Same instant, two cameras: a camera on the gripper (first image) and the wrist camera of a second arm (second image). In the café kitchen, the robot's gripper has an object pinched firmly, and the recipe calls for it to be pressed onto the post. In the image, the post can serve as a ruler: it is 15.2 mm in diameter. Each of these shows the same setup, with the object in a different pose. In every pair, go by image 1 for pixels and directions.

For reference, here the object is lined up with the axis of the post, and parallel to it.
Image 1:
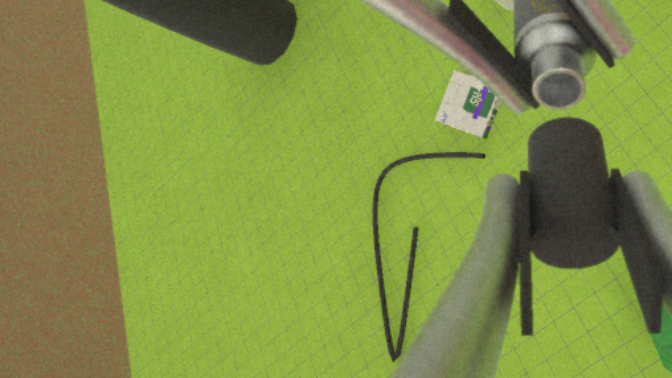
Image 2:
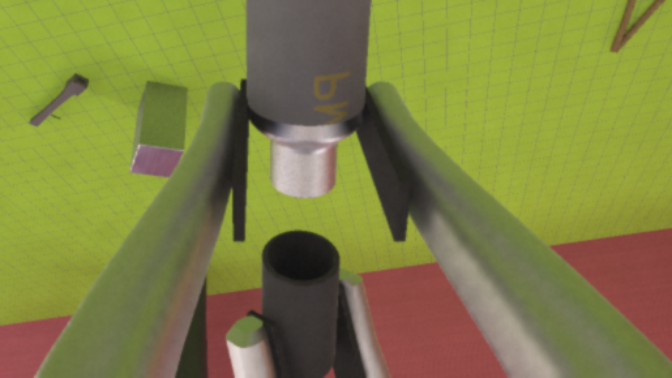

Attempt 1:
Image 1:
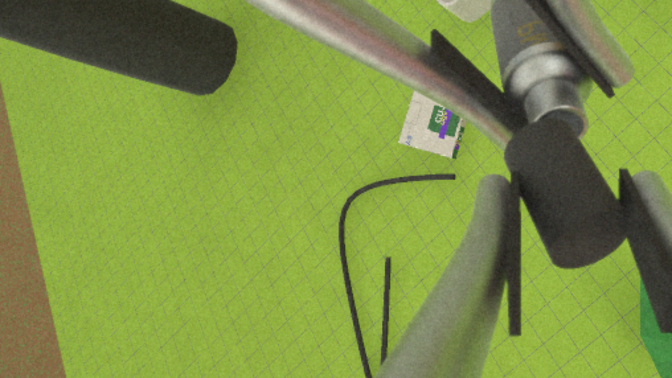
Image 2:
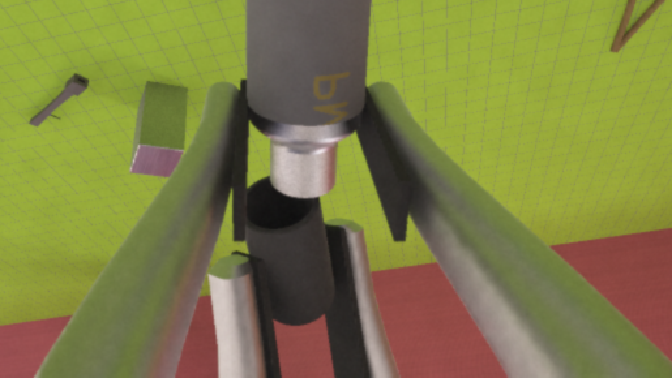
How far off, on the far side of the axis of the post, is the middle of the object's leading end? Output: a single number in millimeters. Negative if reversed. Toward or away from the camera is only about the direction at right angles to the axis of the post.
0
